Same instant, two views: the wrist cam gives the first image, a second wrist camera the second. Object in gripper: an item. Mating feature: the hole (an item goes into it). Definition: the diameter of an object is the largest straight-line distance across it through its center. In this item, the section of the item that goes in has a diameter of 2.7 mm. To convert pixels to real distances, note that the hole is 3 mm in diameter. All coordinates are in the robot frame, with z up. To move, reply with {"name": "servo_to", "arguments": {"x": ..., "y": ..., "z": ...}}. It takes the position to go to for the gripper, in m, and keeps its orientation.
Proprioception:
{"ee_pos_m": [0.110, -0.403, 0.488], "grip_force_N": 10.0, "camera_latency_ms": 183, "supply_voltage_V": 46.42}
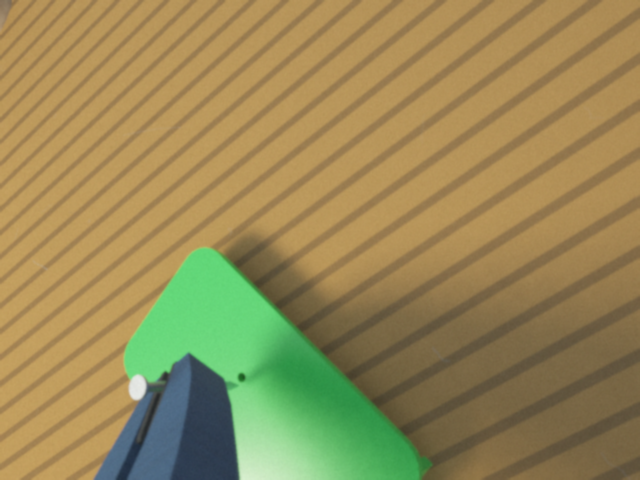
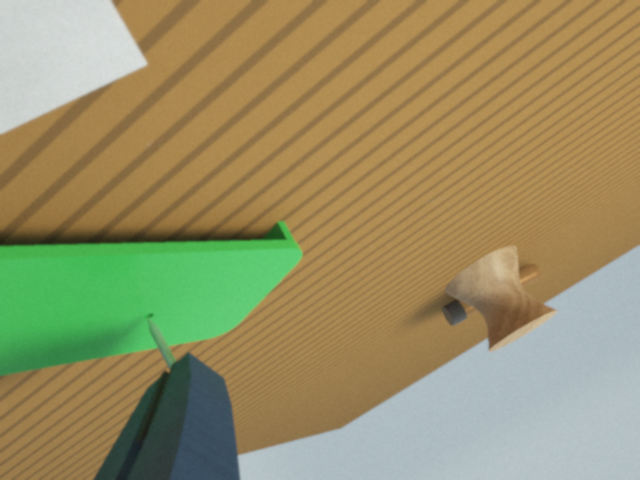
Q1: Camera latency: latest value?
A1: 183 ms

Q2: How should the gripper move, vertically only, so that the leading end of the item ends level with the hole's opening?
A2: {"name": "servo_to", "arguments": {"x": 0.110, "y": -0.403, "z": 0.487}}
